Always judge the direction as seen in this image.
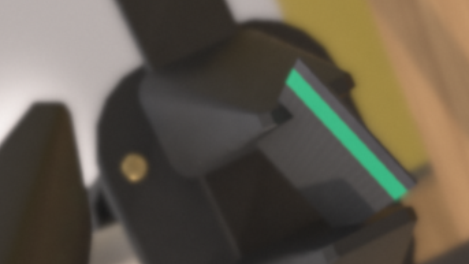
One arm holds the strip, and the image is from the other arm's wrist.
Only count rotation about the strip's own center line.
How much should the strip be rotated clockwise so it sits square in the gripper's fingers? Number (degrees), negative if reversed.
16
